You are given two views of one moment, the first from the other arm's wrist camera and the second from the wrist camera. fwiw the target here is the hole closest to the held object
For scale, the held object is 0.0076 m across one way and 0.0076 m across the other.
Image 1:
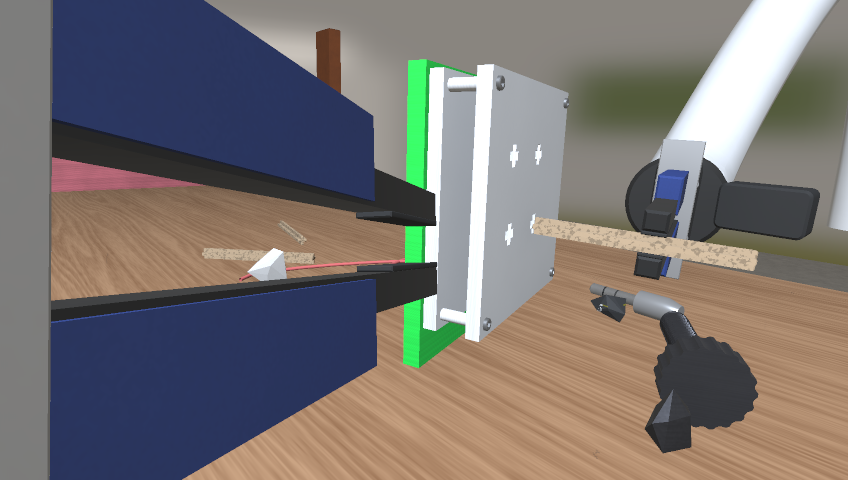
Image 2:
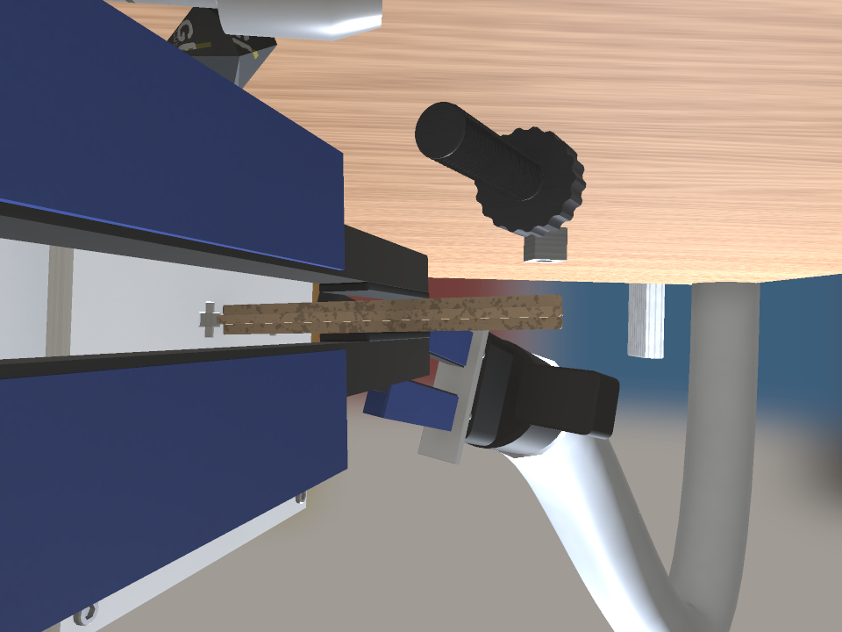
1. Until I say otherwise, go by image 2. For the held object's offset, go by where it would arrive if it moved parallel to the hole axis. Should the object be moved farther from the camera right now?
No

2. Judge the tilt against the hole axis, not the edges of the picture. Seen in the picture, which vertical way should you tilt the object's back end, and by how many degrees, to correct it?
Down, 3°

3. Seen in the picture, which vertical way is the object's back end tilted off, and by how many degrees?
Up, 3°

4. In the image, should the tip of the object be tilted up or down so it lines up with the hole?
up
